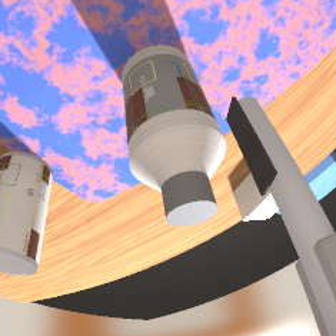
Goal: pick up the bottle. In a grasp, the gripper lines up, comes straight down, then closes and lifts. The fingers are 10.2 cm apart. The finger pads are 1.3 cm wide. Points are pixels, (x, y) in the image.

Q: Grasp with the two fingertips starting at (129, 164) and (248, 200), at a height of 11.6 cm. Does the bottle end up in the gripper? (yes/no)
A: yes
